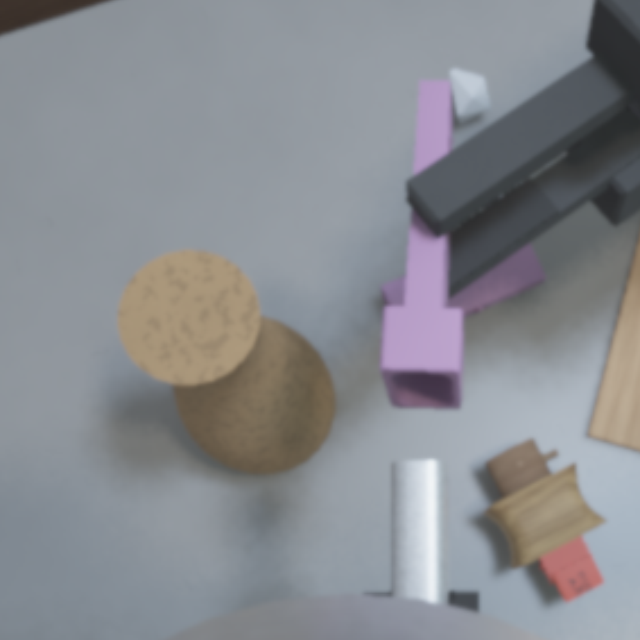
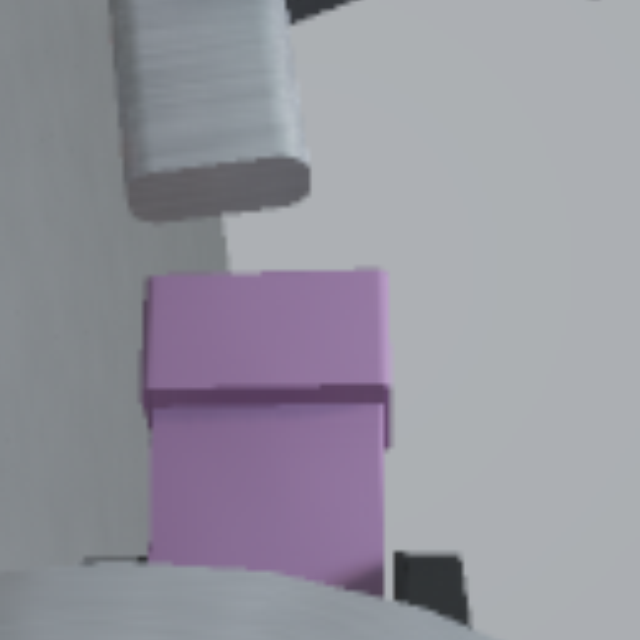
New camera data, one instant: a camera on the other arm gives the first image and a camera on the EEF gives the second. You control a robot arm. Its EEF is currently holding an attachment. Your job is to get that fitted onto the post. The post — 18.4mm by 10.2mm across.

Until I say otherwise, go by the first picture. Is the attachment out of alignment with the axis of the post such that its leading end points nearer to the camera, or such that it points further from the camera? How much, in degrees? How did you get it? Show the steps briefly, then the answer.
Leading end at x=423, y=390
50 mm back along its center line: x=434, y=160
If it were straight, that would be at x=421, y=143
The difference has a component of 14.6 px further from the camera
At about 2.52 px/mm, that's 14.6 / 2.52 = 5.8 mm
Its rear end leans asin(5.8 / 50) = 7° that way, so its leading end points nearer to the camera
So: 7° nearer

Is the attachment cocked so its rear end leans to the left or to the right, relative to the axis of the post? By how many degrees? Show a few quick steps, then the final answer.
Leading end at x=423, y=390
50 mm back along its center line: x=434, y=160
If it were straight, that would be at x=421, y=143
The difference has a component of 13.1 px to the right
At about 4.94 px/mm, that's 13.1 / 4.94 = 2.7 mm
Its rear end leans asin(2.7 / 50) = 3° that way, so its leading end points to the left
So: 3° right

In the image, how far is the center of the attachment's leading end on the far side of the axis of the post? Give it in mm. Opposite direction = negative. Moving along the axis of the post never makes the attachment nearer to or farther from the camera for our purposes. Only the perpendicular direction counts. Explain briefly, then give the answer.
The first picture: leading end at x=423, y=390, post at x=420, y=467
The second picture: leading end at x=270, y=307, post at x=218, y=190
Let g be the gap along the axis, d the offset away from the first picture's camera, and s the offset to the right in the first picture
s ≈ 0.5 mm
In the first picture it looks 14.5 mm out along the axis: 0.99 g - 0.12 d = 14.5
In the second picture it looks 3.6 mm across the axis (right is positive): -1.0 d - 0.1 s = 3.6
Solving: g = 14.2 mm, d = -3.6 mm
So: -3.6
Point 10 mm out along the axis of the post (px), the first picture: x=420, y=415
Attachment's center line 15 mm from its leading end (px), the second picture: x=269, y=451
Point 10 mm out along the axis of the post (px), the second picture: x=229, y=278
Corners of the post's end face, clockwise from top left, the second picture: x=120, y=176, x=307, y=151, x=312, y=203, x=134, y=226
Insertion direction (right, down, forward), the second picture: [-0.12, -0.88, 0.47]
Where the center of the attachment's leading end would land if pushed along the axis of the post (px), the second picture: x=254, y=181
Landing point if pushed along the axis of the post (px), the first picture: x=423, y=464
